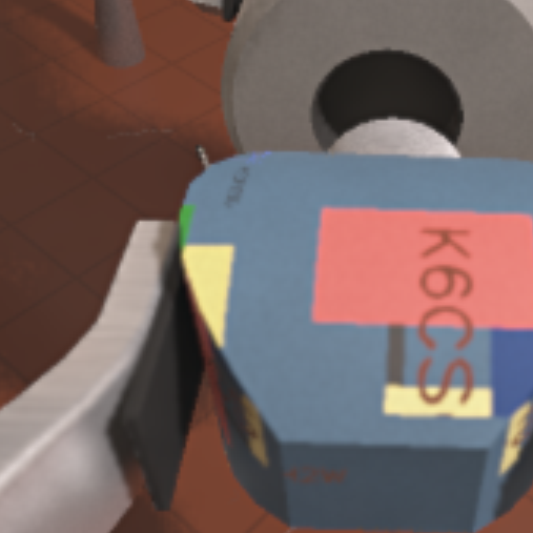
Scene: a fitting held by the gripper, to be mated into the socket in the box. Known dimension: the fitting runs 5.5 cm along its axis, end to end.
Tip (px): (393, 178)
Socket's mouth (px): (386, 119)
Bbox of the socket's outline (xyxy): [315, 54, 458, 177]
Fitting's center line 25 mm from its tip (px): (389, 291)
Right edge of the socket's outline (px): (457, 122)
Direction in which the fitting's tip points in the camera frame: [0.02, -0.70, 0.72]
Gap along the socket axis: 12 mm
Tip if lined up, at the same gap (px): (385, 162)
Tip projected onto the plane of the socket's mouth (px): (394, 135)
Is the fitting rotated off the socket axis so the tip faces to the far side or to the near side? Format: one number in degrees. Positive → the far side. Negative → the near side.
0
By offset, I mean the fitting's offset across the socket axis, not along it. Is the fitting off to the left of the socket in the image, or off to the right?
It's off to the right.
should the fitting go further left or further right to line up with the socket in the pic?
further left
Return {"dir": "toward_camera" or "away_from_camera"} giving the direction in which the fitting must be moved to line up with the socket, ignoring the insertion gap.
{"dir": "toward_camera"}
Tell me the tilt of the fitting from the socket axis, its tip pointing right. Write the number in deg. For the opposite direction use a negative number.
0
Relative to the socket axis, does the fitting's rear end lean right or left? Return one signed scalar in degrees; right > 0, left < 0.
0
